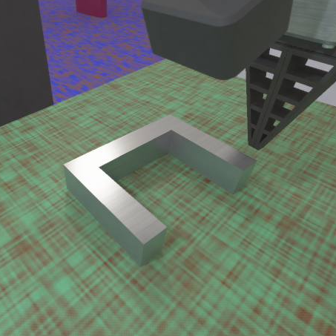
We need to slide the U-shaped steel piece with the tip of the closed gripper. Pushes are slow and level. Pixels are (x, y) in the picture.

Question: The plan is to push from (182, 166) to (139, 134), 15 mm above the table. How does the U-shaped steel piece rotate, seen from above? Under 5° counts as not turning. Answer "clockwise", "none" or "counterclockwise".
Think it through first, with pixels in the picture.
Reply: In the picture, it goes mostly left.
The center of mass is at (148, 167). Projected to the push's height, it's at (149, 163).
The push's line passes above the center of mass.
Pushing left, above the center of mass, turns it counterclockwise.
Answer: counterclockwise
